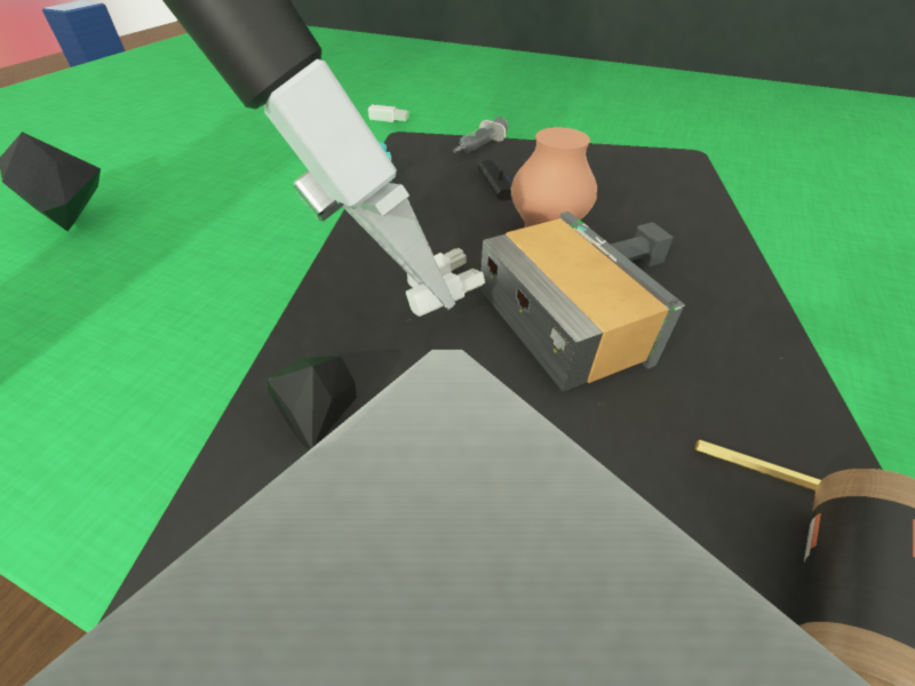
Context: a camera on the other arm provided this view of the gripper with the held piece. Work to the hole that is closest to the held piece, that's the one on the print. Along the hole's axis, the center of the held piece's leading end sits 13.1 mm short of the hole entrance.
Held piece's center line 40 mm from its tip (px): [419, 300]
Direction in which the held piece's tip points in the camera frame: [0.87, -0.40, 0.29]

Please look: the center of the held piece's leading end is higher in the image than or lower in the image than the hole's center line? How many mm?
Lower, 3 mm

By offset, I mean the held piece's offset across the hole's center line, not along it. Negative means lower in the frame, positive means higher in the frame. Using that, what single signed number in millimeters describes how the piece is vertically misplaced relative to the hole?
-3 mm
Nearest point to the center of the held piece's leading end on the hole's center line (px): [474, 271]
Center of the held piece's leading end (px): [479, 275]
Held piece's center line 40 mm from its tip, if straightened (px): [416, 293]

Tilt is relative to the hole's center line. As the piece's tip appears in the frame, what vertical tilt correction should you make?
Tip tilted down

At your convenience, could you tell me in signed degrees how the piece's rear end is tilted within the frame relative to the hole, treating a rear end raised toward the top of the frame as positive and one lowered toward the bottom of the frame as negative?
-6°
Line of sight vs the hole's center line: 65°
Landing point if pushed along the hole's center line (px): [498, 269]

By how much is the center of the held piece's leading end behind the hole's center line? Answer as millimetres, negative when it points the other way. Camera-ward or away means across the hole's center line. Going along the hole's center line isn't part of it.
-6

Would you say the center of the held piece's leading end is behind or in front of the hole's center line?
In front

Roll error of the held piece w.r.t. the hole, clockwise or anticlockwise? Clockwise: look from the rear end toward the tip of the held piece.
Anticlockwise
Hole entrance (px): [492, 265]

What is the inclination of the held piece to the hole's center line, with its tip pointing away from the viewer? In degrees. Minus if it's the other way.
1
